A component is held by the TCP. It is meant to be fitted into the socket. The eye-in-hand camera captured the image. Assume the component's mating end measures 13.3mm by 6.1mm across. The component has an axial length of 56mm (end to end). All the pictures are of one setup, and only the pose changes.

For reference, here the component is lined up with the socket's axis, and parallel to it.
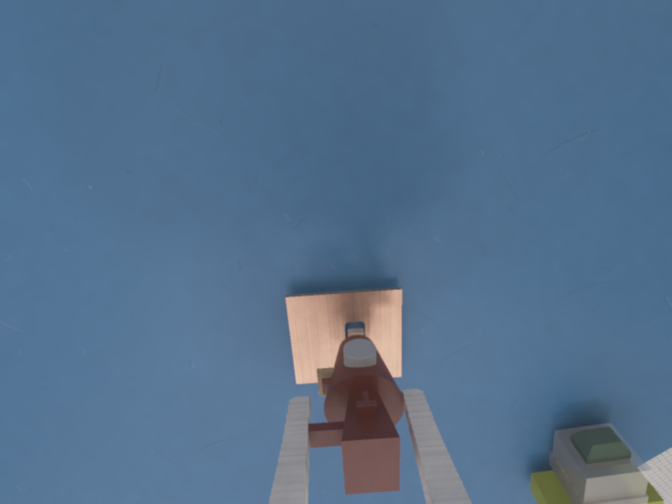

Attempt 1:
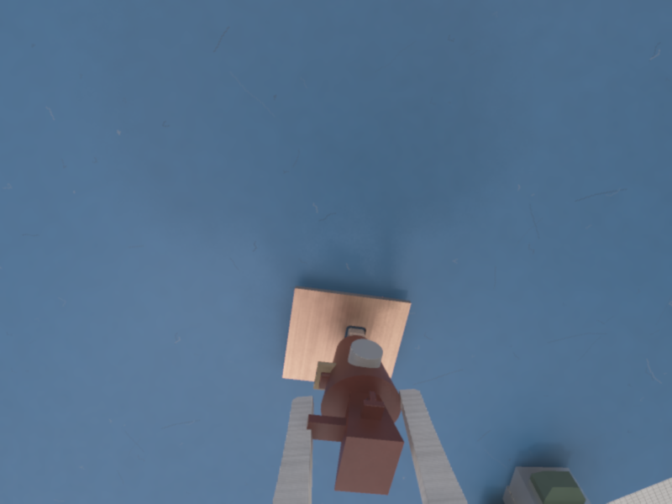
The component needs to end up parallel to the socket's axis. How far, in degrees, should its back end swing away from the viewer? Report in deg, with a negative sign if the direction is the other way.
0
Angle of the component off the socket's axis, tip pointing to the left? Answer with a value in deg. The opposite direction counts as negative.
0
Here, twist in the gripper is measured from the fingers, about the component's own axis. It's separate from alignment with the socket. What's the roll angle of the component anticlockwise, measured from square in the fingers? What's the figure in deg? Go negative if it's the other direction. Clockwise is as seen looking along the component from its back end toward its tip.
-13
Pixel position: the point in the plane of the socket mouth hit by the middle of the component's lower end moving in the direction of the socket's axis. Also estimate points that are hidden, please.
[353, 341]
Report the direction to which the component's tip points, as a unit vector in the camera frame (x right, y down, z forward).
[-0.03, -0.39, 0.92]

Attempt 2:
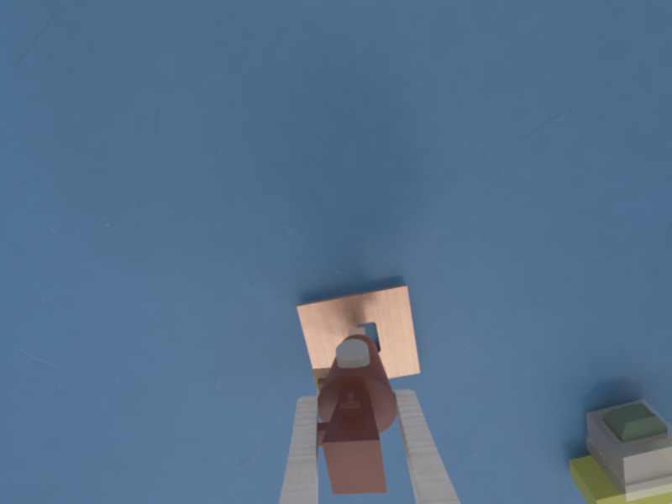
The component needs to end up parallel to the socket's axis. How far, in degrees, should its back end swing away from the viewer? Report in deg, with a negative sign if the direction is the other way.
-3
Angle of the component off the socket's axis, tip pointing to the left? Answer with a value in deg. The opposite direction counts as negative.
-5
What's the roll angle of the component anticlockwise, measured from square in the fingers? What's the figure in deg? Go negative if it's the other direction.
+5
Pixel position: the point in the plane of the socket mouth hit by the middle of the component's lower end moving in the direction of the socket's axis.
[357, 332]
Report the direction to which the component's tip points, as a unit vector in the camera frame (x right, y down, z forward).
[0.06, -0.41, 0.91]

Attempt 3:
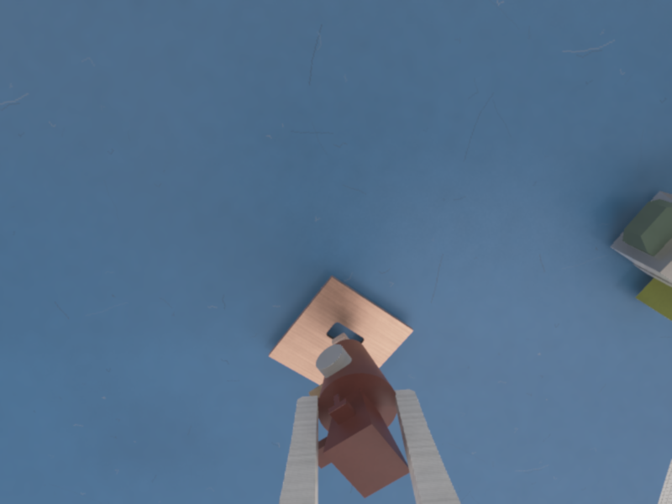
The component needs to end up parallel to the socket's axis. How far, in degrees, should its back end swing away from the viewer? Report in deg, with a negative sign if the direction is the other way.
+2
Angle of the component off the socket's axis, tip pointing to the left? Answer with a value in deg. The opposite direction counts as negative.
+2
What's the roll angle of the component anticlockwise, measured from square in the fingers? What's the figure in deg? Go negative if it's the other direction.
+30
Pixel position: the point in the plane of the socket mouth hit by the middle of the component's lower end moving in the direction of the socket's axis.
[345, 337]
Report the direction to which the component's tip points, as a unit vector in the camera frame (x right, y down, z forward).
[-0.08, -0.32, 0.94]

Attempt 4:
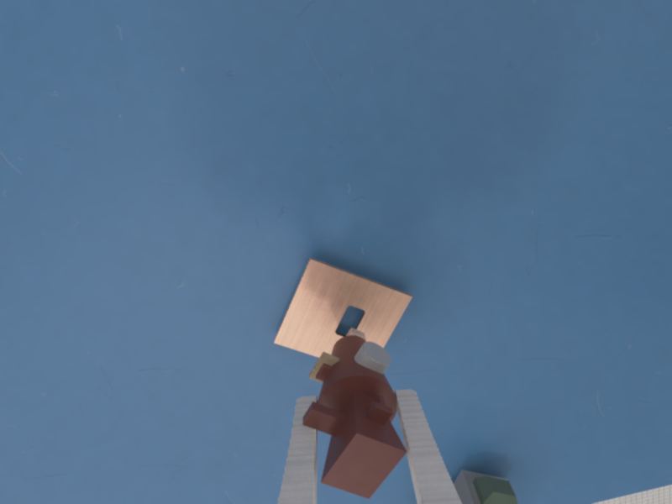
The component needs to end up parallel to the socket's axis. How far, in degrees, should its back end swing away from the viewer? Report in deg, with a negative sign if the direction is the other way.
0
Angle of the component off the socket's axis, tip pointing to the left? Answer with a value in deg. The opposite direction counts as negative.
0
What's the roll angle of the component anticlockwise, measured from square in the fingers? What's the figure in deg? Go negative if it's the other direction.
-31
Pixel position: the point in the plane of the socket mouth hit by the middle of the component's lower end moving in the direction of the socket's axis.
[348, 327]
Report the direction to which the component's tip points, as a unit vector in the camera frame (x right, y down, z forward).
[-0.03, -0.39, 0.92]

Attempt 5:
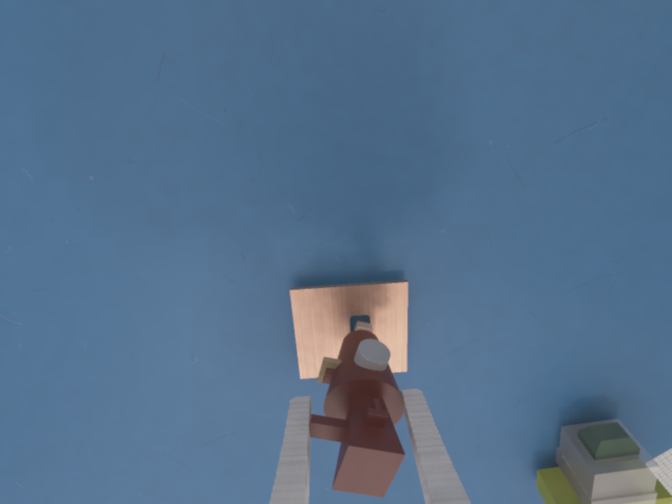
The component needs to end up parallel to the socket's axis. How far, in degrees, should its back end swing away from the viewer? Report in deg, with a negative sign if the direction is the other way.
-6
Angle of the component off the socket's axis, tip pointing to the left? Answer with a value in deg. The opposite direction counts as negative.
-4
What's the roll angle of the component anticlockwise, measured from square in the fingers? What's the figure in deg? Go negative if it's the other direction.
-16
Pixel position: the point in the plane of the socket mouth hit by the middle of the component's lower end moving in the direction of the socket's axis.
[359, 332]
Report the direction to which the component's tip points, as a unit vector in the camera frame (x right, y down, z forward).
[0.02, -0.49, 0.87]

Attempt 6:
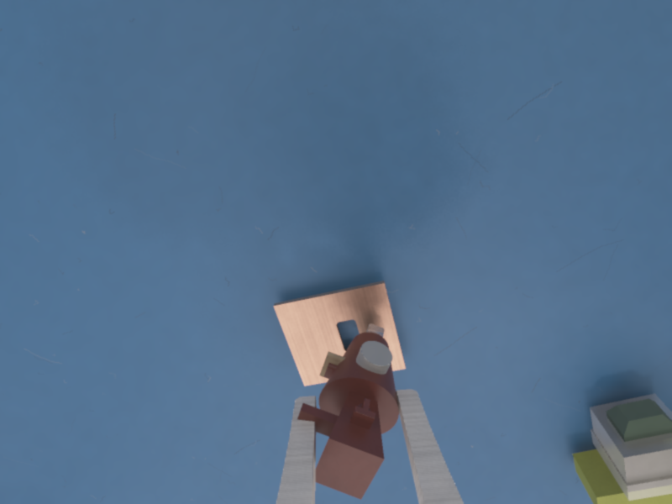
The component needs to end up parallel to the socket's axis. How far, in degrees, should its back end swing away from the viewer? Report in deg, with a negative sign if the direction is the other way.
-3
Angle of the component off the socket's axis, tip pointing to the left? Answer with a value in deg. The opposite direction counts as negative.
-9
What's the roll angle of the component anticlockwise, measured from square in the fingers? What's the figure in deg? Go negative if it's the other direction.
-19
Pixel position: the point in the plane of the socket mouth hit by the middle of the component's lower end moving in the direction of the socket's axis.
[371, 331]
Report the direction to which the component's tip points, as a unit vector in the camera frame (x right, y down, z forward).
[0.21, -0.46, 0.86]

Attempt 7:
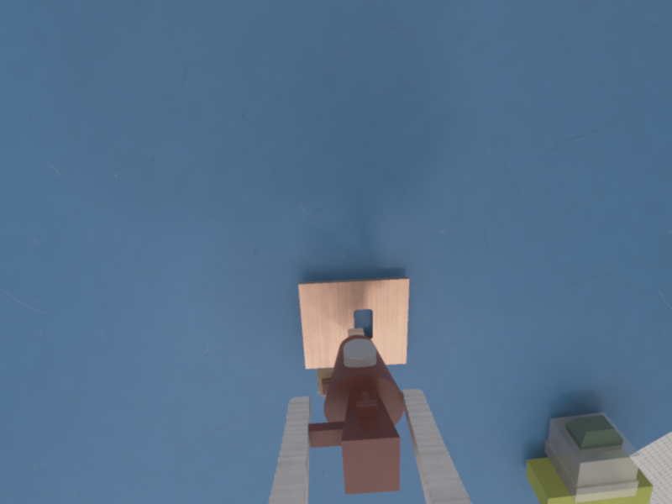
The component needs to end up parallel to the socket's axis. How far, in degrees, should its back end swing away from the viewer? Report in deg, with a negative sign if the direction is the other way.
0
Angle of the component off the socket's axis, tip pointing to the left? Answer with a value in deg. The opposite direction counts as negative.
0
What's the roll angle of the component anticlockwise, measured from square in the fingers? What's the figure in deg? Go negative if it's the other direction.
0
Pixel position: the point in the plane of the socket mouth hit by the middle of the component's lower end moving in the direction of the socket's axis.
[353, 325]
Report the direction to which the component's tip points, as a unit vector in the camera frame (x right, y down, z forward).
[-0.03, -0.39, 0.92]
